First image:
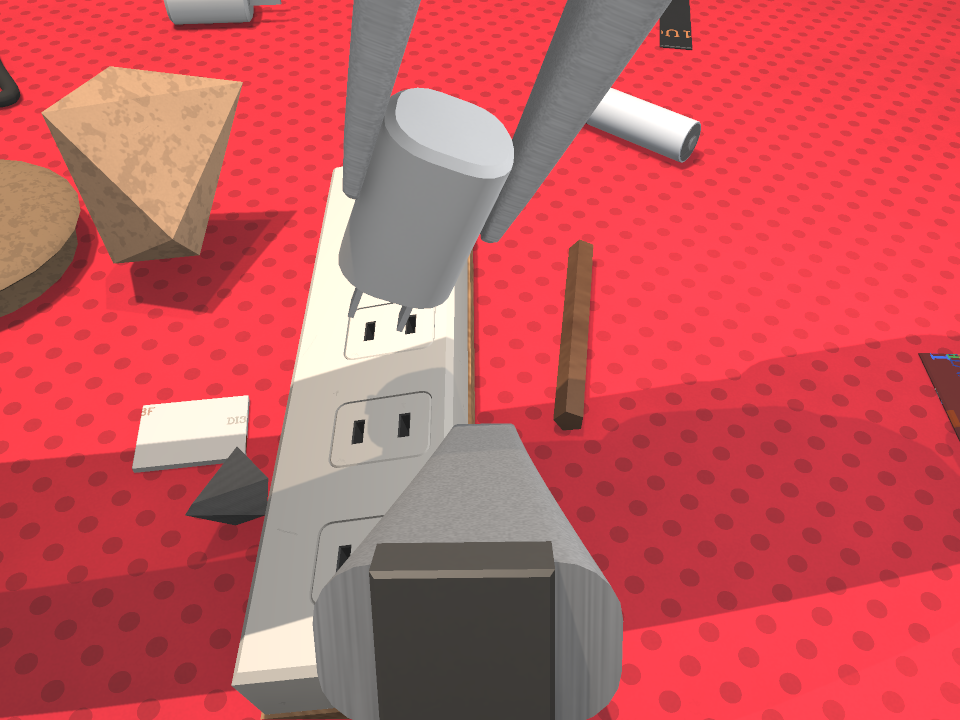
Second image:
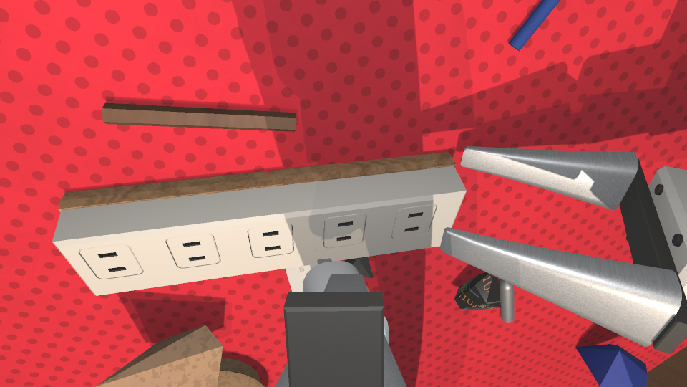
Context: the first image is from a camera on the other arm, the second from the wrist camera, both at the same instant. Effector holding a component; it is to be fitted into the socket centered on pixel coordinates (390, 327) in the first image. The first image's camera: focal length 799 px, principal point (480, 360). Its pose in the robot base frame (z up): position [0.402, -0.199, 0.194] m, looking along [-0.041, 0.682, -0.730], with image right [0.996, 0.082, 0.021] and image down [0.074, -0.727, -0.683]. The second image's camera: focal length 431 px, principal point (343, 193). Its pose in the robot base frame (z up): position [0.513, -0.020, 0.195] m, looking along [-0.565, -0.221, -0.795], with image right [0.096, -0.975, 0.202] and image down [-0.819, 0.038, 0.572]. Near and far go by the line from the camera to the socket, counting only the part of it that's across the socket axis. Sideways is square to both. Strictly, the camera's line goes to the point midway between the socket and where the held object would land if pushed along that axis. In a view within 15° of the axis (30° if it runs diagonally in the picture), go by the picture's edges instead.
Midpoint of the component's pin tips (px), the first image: (376, 316)
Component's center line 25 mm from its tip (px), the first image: (404, 246)
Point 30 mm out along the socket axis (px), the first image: (358, 250)
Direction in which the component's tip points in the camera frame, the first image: [-0.36, 0.62, 0.70]
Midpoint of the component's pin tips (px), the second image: (324, 272)
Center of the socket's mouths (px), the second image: (271, 241)
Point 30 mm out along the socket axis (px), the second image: (277, 293)
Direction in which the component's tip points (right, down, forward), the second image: [-0.22, -0.26, 0.94]
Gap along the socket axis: 25.8 mm
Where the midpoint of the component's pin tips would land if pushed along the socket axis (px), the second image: (316, 228)
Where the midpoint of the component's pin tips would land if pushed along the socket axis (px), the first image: (404, 382)
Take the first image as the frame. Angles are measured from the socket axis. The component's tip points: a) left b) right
a
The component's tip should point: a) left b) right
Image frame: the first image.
b
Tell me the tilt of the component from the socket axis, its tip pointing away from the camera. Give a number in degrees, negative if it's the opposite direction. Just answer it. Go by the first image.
14
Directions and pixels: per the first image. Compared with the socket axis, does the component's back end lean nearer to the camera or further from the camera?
Nearer
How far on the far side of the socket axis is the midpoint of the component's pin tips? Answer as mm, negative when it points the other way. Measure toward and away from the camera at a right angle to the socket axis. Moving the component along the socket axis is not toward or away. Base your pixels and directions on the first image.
-23.4
